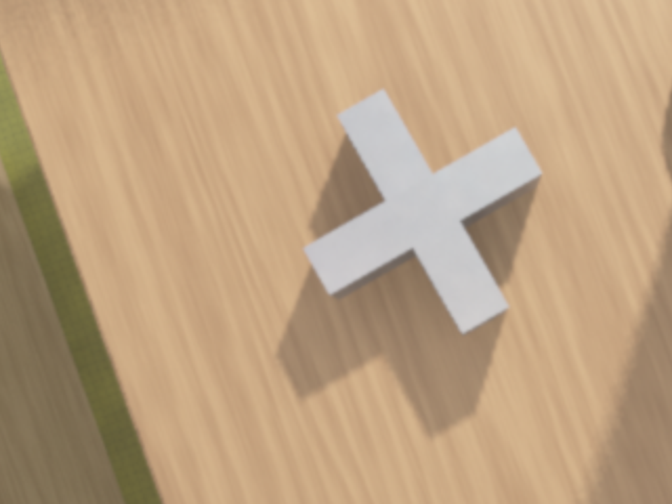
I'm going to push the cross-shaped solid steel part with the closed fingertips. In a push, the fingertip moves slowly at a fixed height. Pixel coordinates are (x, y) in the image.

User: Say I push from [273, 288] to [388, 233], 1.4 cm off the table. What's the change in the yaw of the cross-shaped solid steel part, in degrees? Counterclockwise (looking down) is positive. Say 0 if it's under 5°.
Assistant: 0
